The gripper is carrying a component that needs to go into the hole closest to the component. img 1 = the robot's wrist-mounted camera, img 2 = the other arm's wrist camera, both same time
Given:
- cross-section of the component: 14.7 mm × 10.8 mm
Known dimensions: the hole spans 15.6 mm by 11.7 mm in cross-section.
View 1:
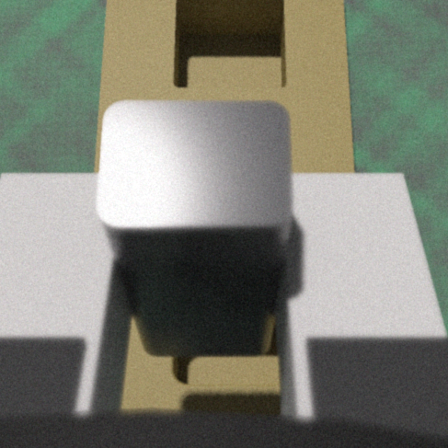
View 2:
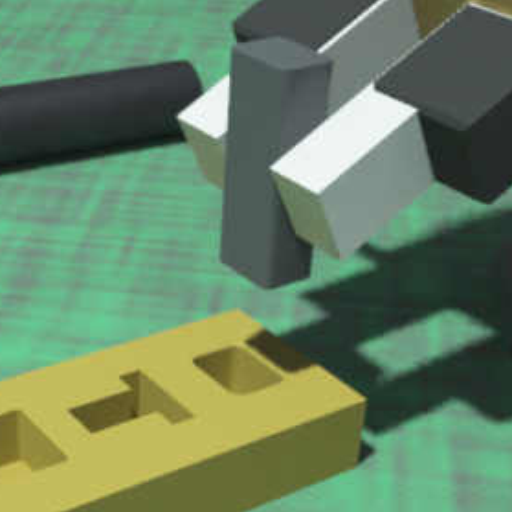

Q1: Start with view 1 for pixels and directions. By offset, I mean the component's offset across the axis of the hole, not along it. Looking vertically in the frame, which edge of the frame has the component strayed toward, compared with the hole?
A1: The bottom edge
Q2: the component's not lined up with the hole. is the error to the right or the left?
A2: to the left
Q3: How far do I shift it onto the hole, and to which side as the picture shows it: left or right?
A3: 3 mm to the right
